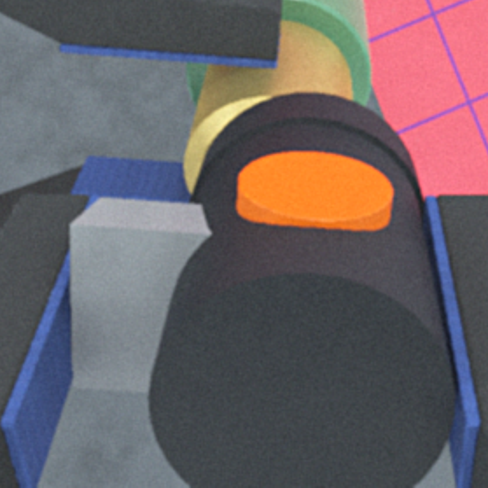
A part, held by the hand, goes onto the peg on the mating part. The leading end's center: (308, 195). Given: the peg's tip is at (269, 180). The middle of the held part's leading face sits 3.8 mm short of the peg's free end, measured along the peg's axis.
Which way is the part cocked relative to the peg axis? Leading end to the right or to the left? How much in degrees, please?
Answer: right, 1°

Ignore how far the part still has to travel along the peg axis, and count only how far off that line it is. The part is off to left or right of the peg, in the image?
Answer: Right

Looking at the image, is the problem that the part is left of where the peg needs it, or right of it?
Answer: It's right of it.

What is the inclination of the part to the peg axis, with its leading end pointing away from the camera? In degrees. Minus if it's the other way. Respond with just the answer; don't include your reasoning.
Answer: 11

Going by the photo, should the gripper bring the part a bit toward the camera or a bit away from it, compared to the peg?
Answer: A bit away from the camera, 1 mm.

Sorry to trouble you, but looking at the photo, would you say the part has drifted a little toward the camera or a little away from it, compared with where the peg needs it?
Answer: toward

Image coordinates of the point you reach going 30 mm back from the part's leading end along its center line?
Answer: (303, 338)

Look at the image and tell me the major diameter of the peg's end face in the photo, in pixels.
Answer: 145 px

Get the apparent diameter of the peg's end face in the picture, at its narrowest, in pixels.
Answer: 118 px

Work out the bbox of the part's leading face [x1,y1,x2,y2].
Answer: [197, 91, 418, 291]

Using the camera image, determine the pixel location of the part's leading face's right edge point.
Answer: (418, 201)

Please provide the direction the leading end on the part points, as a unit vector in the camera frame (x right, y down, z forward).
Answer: [0.00, -0.30, 0.95]

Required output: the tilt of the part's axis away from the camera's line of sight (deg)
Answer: 26°

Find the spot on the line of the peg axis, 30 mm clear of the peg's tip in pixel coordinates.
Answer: (253, 356)

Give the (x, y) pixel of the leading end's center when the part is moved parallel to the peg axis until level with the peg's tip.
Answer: (308, 178)

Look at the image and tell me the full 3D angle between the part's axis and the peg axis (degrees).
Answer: 11°
